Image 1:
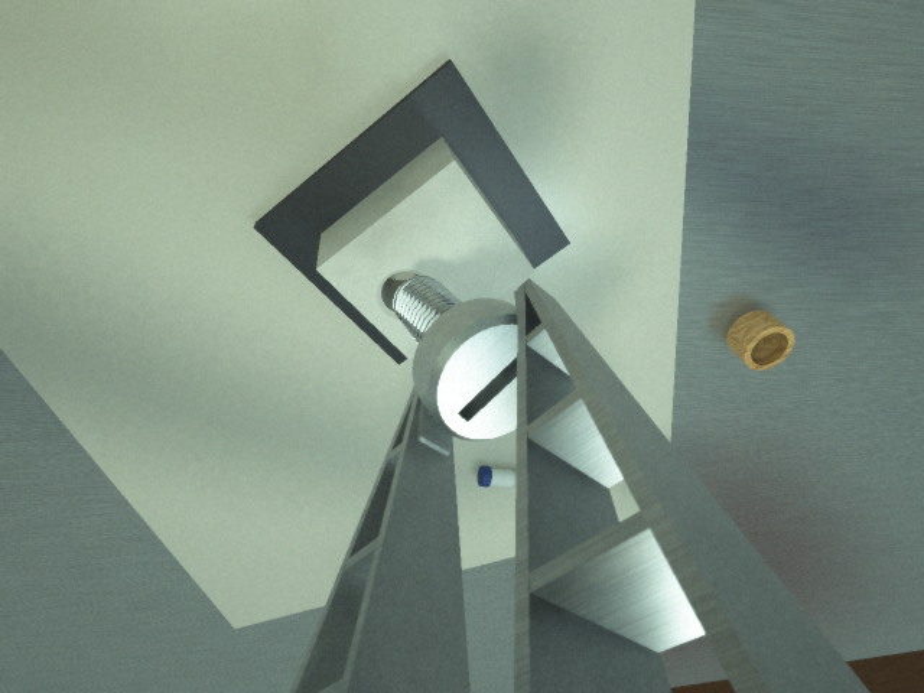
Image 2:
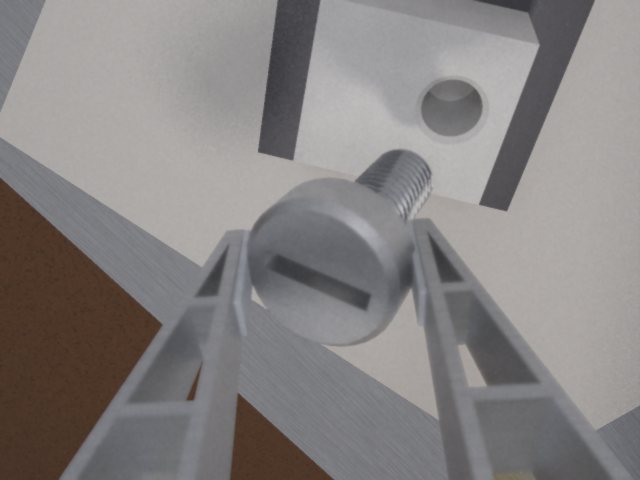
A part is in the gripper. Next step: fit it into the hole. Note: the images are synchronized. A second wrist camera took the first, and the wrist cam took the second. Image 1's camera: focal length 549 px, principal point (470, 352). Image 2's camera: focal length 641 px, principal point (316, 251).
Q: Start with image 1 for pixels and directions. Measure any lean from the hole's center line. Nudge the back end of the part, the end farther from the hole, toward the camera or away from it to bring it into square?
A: Away from it
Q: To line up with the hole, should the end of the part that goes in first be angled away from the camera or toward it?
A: toward
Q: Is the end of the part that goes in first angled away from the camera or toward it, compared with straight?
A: away
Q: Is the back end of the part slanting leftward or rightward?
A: It slants rightward.
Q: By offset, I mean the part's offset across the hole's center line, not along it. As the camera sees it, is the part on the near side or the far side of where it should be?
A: the near side
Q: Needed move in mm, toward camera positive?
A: -15.3 mm
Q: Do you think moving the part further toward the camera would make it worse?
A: Yes
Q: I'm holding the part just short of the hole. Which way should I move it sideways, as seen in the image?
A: Left.
